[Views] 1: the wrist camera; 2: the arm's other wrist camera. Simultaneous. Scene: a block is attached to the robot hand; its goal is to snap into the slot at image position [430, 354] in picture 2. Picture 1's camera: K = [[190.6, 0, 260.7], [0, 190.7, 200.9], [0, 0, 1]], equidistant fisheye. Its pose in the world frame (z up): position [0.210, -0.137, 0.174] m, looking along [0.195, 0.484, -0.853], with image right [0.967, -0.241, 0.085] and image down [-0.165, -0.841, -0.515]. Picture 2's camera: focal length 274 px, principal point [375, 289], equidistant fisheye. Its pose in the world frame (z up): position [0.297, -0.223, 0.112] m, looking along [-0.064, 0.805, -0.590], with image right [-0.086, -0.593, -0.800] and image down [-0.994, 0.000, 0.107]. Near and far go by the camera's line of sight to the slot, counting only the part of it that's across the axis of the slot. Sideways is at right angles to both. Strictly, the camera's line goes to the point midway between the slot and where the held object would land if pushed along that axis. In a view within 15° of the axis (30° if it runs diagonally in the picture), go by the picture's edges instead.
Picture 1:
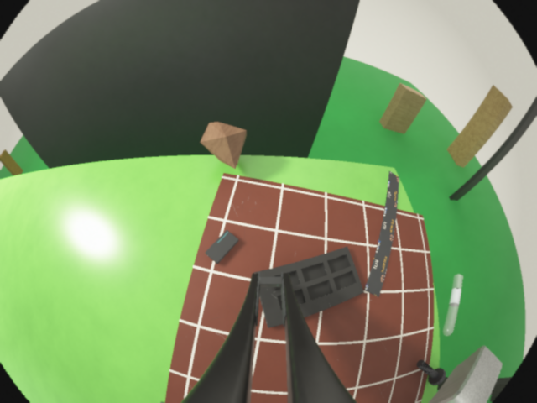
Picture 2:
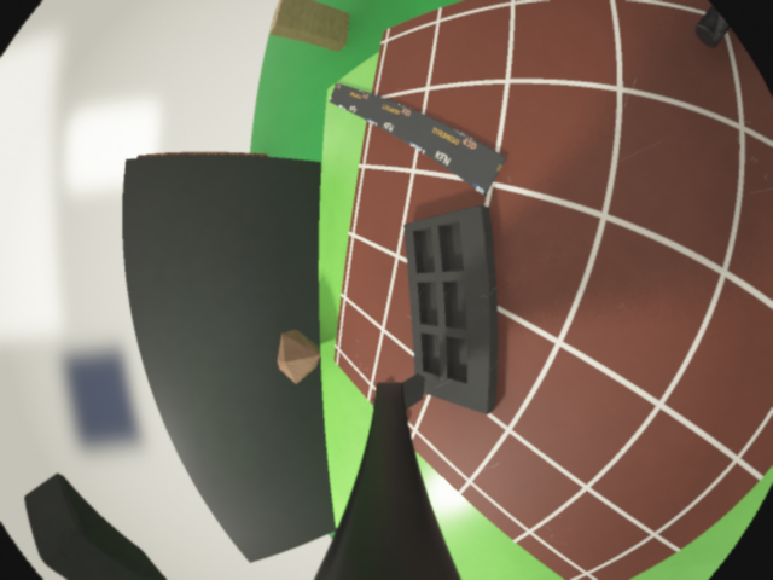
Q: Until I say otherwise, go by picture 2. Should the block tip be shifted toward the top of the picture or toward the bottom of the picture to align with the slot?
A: Up
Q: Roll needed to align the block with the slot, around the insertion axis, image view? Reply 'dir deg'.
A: ccw 15
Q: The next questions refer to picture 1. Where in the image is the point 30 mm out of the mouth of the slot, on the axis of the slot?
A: [294, 274]
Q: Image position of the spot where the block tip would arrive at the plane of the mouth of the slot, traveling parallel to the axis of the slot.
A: [269, 285]
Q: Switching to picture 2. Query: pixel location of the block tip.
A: [421, 386]
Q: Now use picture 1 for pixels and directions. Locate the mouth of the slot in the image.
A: [286, 280]
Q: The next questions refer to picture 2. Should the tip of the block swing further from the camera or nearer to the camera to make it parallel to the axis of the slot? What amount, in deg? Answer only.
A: 4° further
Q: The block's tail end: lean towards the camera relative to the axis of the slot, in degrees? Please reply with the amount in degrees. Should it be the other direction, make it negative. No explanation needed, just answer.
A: -4
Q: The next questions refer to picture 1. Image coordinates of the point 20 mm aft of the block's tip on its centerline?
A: [270, 281]
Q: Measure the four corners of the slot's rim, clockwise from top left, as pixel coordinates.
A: [271, 276], [296, 270], [300, 283], [275, 290]
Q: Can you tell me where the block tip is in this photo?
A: [270, 284]
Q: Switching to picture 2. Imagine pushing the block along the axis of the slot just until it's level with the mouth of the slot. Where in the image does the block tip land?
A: [431, 380]
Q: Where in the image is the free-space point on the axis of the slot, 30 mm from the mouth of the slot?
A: [387, 370]
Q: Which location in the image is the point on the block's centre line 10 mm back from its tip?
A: [407, 394]
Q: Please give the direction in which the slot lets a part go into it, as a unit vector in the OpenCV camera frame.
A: [0.80, -0.11, 0.59]
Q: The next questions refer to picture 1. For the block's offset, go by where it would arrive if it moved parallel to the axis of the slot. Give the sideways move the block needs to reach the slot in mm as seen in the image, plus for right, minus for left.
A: +15.2 mm
